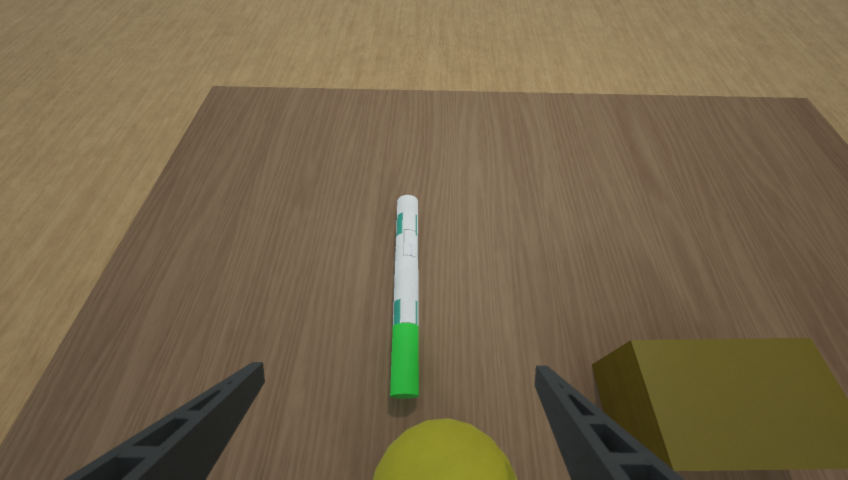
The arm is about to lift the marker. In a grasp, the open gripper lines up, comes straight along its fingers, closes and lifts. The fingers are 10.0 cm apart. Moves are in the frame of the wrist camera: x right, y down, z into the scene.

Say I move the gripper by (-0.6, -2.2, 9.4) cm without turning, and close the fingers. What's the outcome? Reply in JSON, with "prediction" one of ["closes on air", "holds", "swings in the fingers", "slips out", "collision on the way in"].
{"prediction": "closes on air"}

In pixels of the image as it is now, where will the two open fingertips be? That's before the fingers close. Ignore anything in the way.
(320, 283) and (479, 284)

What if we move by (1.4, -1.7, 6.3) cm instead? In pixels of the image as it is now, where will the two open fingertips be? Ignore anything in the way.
(340, 297) and (523, 299)

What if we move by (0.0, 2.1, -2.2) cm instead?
(231, 467) and (558, 472)

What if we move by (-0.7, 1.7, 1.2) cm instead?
(260, 402) and (507, 405)

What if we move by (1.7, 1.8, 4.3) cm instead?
(338, 376) and (543, 378)
